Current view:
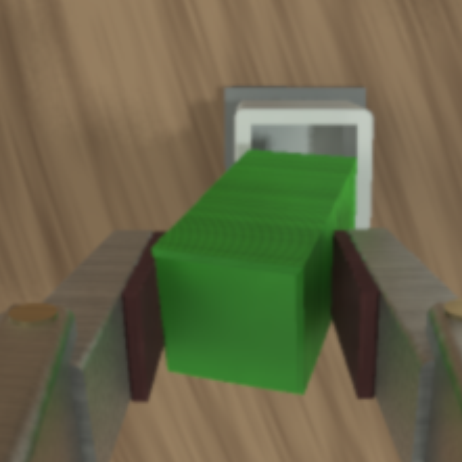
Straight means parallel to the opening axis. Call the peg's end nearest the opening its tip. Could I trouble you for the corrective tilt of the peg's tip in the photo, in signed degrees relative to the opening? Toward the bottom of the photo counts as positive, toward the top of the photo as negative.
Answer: +10.5°
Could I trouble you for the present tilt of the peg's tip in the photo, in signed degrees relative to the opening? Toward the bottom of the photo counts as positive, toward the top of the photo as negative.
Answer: -10.5°
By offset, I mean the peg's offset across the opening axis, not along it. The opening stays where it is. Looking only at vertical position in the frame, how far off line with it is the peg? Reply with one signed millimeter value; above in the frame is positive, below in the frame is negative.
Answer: -3 mm
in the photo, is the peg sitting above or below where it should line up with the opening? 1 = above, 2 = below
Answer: 2
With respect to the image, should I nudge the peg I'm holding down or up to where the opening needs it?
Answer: up
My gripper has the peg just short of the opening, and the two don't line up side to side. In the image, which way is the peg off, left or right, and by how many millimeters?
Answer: Left, 1 mm
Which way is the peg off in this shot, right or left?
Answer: It's off to the left.
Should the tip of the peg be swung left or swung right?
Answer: It should be swung left.
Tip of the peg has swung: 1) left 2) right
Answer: 2
